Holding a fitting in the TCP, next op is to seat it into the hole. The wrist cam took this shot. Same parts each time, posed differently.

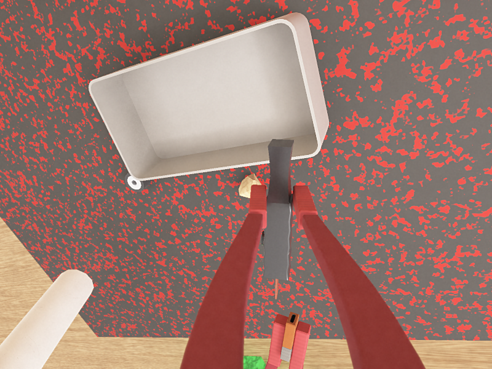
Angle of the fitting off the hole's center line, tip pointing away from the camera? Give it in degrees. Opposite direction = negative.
-1

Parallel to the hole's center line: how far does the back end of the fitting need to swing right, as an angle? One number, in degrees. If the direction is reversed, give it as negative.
5
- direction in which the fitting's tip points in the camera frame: [0.00, 0.94, 0.34]

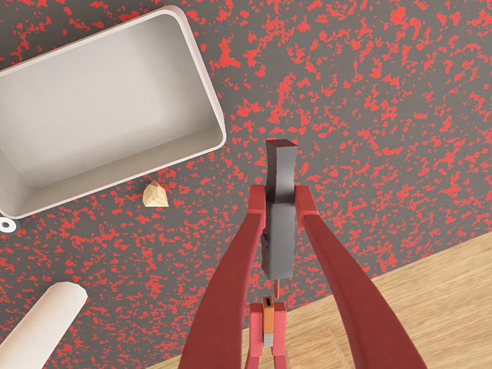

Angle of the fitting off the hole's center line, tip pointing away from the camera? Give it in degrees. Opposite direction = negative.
0

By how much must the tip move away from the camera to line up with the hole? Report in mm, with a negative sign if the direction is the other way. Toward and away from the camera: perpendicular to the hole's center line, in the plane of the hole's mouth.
-0.6

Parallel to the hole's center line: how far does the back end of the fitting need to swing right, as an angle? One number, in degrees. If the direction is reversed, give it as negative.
0
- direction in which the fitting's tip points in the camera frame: [0.00, 0.94, 0.34]

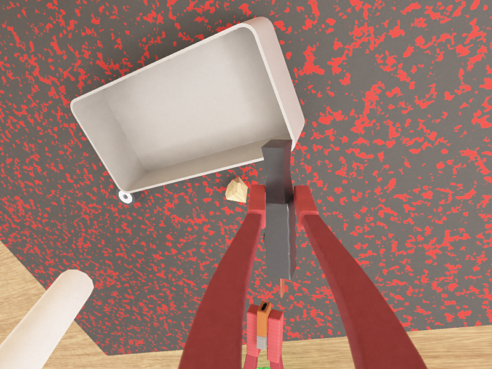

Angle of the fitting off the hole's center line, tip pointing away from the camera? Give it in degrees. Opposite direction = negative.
1

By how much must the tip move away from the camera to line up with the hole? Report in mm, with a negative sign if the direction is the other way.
2.4

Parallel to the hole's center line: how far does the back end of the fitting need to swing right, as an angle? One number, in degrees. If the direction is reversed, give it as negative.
4
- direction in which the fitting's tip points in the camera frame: [0.07, 0.93, 0.35]

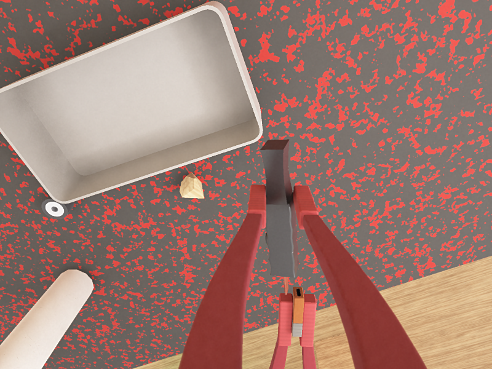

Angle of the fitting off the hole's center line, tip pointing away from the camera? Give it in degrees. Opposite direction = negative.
4

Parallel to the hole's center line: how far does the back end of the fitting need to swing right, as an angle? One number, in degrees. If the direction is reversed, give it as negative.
6
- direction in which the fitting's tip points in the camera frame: [0.11, 0.92, 0.39]

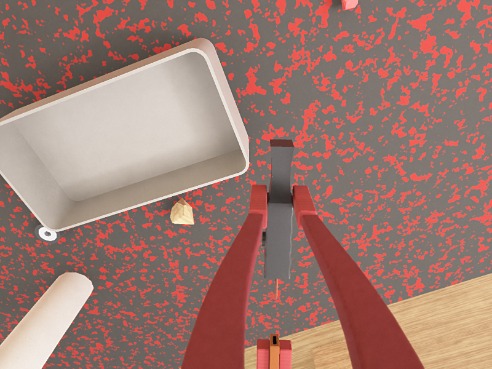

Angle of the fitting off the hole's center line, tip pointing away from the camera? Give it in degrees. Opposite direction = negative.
0

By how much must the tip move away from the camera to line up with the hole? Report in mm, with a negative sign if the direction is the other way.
0.0

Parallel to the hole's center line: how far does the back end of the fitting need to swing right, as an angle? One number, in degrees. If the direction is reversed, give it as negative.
0
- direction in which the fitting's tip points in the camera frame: [0.00, 0.94, 0.34]

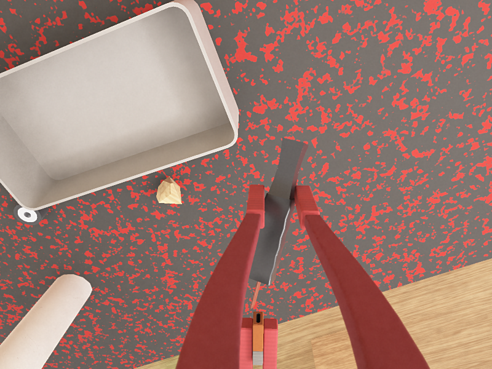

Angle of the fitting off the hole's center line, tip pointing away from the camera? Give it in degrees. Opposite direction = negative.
-16

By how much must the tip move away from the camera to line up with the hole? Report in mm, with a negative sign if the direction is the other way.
-0.3

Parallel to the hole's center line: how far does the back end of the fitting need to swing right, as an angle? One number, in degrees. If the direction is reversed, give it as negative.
-14
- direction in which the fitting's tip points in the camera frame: [-0.24, 0.96, 0.10]

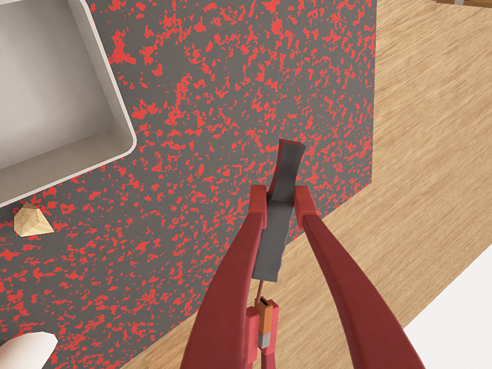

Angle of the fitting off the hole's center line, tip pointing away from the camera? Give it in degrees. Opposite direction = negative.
-5

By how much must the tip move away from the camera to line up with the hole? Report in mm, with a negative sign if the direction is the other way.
3.1

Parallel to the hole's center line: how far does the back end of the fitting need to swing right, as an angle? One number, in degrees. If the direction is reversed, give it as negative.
-7
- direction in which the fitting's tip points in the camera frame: [-0.18, 0.95, 0.24]

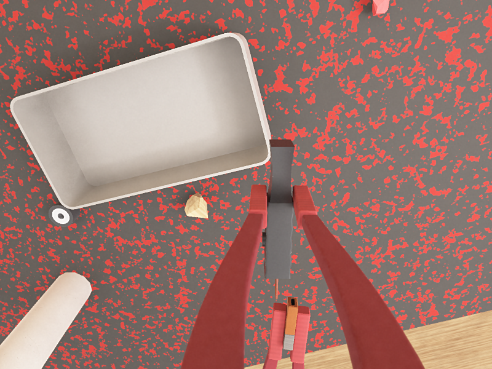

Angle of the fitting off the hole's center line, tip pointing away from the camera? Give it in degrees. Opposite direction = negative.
7

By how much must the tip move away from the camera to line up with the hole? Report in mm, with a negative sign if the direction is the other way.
2.0

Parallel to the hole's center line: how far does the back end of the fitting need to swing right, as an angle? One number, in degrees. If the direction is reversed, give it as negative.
3
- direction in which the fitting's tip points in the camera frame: [0.00, 0.94, 0.34]
